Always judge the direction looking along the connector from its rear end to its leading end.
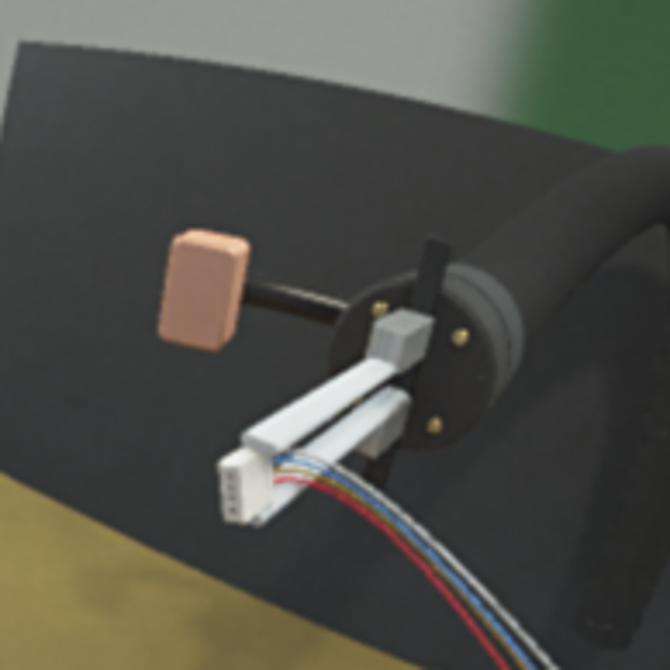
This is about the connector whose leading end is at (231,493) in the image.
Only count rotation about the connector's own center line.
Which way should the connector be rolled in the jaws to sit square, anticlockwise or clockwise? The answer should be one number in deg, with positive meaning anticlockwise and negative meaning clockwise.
17
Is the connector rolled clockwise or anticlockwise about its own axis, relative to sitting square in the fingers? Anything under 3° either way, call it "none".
Clockwise
